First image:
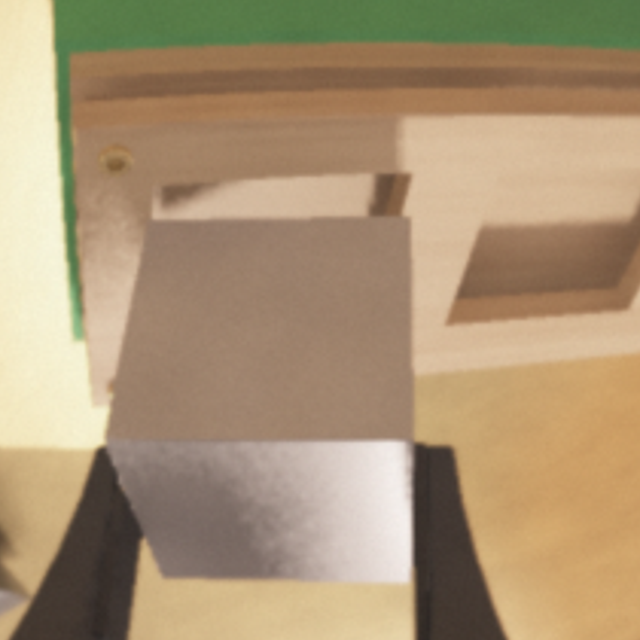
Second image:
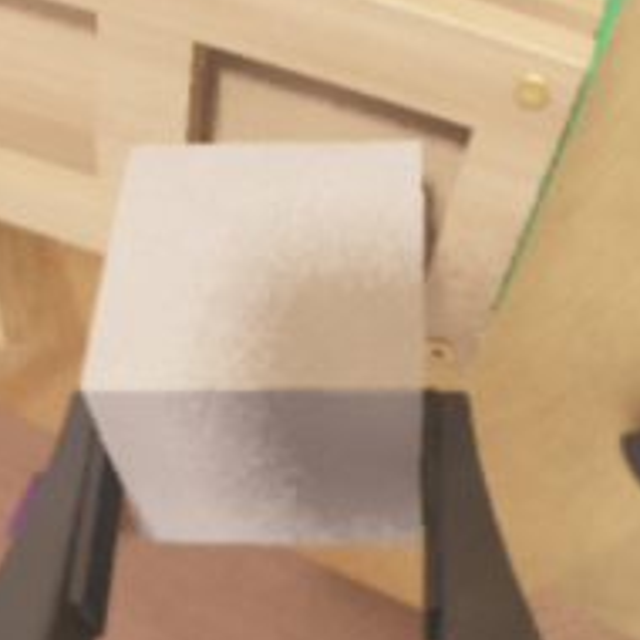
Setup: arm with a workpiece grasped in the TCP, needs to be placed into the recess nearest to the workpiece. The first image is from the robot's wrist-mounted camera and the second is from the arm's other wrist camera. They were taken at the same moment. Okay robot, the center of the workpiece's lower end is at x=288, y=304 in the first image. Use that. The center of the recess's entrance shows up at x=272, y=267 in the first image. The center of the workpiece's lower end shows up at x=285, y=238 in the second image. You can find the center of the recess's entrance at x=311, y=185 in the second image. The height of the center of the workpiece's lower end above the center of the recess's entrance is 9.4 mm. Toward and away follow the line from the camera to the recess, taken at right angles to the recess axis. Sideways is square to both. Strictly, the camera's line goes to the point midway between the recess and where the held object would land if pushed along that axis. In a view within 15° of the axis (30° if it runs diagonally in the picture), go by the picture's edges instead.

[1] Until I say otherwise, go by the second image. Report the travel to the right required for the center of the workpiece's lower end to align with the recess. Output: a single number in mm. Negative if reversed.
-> 0
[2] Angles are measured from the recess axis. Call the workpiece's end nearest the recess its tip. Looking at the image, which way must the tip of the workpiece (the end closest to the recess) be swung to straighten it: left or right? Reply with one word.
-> right
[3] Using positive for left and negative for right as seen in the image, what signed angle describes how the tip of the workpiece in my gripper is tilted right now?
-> 15°
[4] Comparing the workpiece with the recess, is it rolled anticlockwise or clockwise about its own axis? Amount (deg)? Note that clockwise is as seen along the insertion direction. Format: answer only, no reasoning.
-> anticlockwise, 11°
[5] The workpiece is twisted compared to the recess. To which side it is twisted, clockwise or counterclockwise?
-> Counterclockwise
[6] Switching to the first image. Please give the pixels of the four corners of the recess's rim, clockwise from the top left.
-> x=152, y=186, x=413, y=172, x=369, y=332, x=150, y=353
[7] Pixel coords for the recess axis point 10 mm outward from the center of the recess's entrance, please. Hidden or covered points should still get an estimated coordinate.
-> x=284, y=315
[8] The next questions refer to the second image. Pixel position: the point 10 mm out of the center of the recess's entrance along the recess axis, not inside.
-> x=289, y=233
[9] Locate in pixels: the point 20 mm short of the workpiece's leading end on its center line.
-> x=275, y=355
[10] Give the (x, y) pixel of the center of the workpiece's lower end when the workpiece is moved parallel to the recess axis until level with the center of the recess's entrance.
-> x=306, y=193
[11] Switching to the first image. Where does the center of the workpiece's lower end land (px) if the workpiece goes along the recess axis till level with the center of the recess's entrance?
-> x=277, y=258
